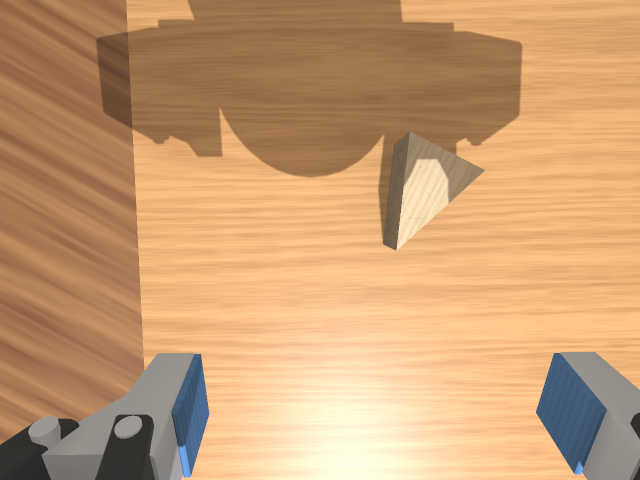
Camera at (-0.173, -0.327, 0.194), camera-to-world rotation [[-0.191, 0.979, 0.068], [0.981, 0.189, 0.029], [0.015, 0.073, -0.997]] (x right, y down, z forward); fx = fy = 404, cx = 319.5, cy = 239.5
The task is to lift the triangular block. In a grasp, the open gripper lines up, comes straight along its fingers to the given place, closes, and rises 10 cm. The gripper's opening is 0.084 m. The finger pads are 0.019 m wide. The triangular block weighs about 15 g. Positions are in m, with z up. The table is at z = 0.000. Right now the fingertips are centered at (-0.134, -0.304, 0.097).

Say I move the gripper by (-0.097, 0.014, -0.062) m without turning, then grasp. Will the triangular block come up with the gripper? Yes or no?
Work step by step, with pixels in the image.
Open fingertips: (328, 82) and (544, 83)
Their height above the table: 0.035 m
Way in: clear.
Between the pads: nothing. They close 0.008 m to the side of it.
Answer: No
